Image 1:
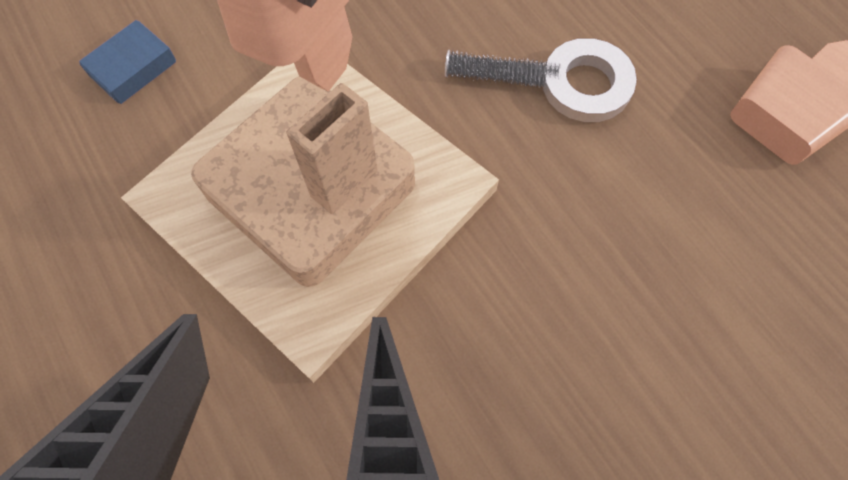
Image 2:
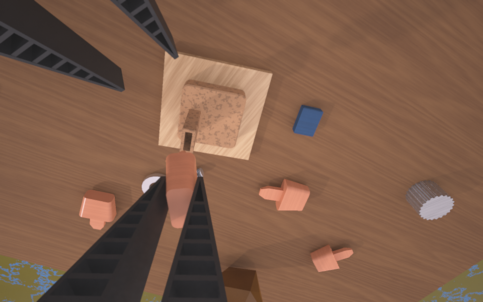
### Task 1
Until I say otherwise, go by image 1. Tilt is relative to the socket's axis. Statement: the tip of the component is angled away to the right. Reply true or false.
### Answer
true
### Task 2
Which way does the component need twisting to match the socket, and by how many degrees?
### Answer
Clockwise, 12°
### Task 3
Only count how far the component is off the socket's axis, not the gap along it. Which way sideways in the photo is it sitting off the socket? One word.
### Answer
right
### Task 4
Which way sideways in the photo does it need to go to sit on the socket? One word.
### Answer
left
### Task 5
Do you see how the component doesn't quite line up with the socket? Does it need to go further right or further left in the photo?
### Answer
It needs to go further left.
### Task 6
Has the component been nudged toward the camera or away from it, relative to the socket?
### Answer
Away from it
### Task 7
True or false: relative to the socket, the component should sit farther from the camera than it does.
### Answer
False
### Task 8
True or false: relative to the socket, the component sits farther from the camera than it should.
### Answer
True
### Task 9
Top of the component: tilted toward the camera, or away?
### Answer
Away
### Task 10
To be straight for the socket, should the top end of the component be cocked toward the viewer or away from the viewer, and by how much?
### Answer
Toward the viewer, 7°
